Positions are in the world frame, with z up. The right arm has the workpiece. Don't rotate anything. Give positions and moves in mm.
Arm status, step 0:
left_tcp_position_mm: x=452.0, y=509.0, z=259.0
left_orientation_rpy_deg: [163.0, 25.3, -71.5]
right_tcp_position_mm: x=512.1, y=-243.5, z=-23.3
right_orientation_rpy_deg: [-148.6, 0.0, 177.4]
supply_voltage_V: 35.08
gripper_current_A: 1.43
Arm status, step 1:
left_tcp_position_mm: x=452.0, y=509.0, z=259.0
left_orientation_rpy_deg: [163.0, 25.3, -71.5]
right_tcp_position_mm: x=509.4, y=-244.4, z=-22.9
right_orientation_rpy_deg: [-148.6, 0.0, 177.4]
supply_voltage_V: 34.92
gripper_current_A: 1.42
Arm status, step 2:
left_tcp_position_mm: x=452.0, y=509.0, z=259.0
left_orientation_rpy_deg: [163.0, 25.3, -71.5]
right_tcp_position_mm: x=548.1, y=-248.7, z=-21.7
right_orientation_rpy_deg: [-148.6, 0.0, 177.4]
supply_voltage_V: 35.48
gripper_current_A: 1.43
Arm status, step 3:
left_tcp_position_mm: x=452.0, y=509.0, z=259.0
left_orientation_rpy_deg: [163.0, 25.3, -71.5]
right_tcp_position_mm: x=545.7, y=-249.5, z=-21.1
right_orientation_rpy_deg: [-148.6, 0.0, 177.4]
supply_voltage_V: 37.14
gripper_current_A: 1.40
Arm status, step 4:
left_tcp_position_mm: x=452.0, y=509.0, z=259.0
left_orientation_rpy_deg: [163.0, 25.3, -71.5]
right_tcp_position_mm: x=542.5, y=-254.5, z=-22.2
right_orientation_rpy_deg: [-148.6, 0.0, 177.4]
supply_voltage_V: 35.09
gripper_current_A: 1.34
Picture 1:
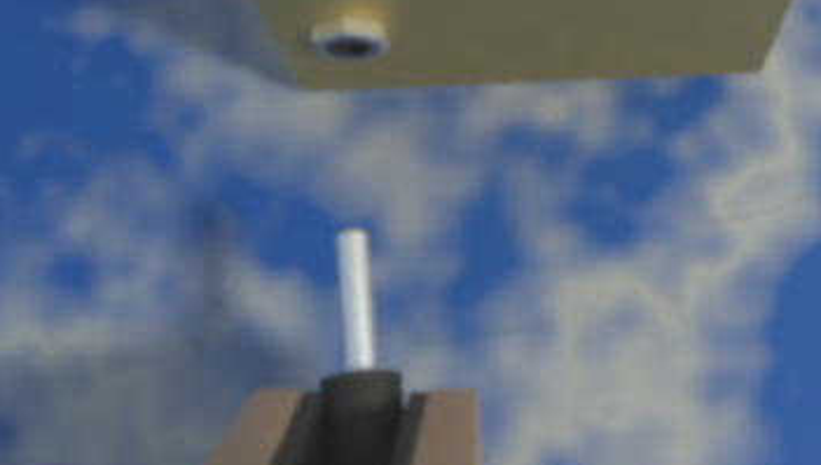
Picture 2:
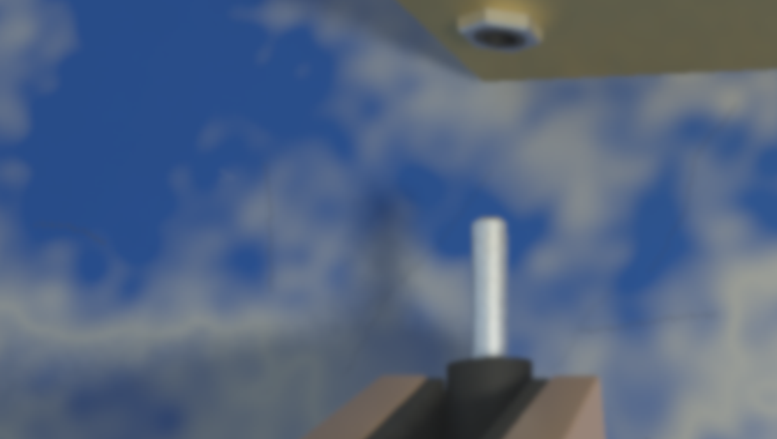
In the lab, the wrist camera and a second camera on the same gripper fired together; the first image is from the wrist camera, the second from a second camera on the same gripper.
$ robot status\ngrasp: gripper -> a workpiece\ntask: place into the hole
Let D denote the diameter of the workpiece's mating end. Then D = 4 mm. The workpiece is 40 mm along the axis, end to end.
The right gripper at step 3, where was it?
x=545.7, y=-249.5, z=-21.1
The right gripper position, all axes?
x=542.5, y=-254.5, z=-22.2
